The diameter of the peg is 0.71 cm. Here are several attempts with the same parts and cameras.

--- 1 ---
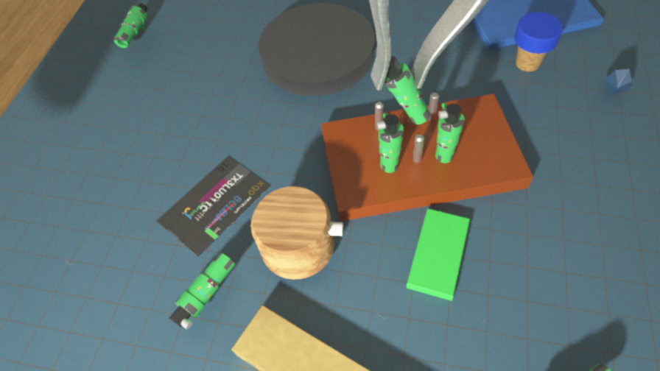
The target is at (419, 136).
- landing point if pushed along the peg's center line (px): (419, 134)

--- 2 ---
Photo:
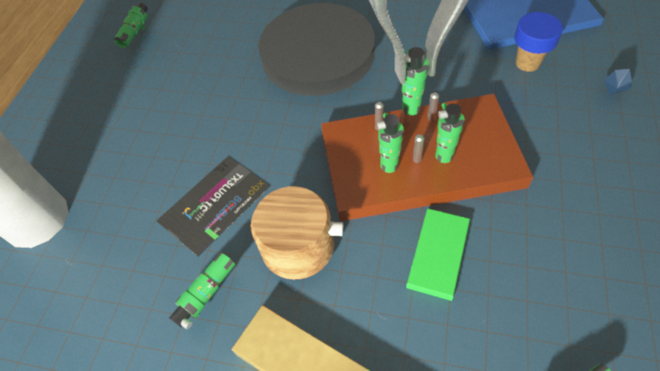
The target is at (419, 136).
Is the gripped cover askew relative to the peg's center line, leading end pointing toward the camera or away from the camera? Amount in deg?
0°
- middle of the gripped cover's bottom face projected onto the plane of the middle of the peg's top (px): (411, 112)

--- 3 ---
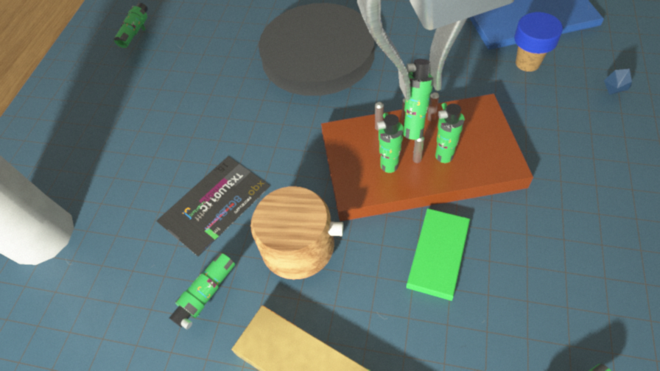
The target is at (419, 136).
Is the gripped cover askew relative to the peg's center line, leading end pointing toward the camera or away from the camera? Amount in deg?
toward, 21°
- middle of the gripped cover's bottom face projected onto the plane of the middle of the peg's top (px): (412, 142)

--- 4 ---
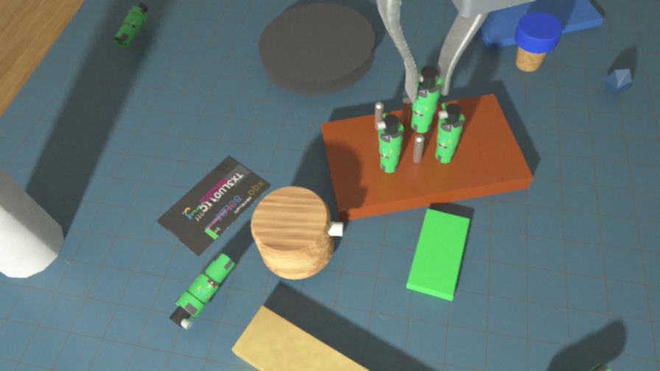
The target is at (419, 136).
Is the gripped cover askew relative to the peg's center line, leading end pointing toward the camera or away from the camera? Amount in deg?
away, 3°
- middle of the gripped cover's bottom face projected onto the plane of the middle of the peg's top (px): (420, 134)

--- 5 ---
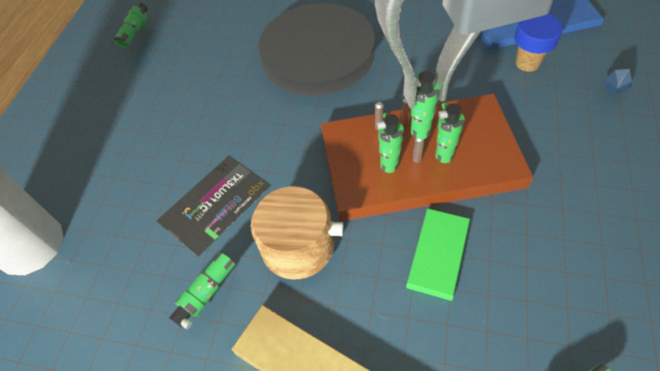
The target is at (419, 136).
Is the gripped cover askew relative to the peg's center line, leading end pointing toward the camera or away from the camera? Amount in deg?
0°
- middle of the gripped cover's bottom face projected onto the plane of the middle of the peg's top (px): (420, 136)

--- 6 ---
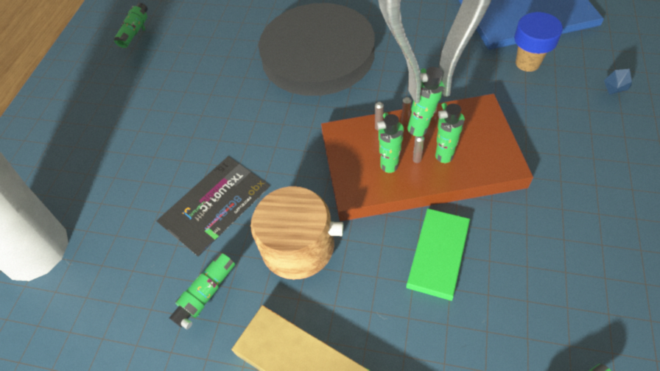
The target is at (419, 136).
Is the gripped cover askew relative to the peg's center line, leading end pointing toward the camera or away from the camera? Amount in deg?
toward, 3°
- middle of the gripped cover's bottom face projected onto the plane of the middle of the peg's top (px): (416, 135)

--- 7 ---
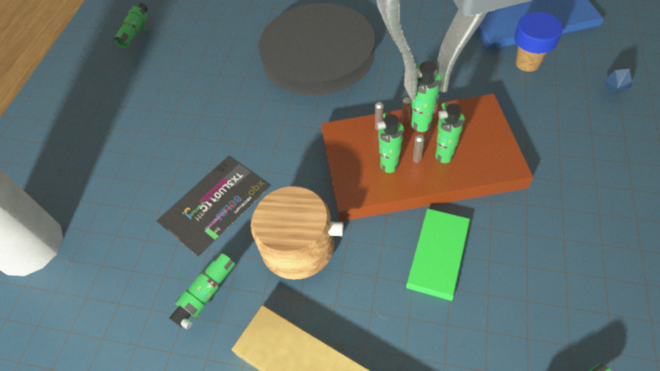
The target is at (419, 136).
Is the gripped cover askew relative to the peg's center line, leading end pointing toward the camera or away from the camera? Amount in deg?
0°
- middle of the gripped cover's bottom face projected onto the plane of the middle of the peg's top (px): (419, 136)

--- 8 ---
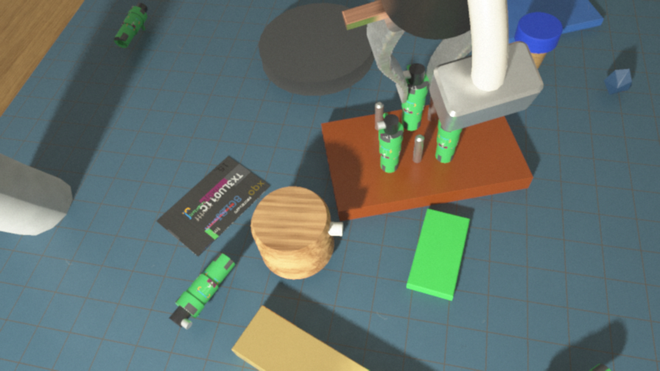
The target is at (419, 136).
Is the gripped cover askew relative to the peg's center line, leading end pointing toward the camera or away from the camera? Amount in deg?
0°
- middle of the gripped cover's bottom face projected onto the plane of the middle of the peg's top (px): (411, 125)
